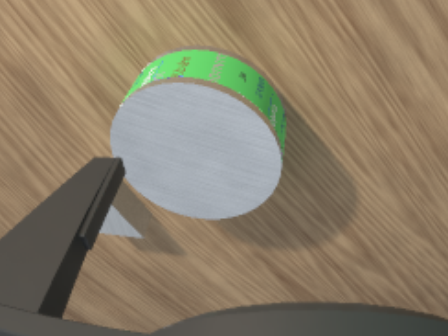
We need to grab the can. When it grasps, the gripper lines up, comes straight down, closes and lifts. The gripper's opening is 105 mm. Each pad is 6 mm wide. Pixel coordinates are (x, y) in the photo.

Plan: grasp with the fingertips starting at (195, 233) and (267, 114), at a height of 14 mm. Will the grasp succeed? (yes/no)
no
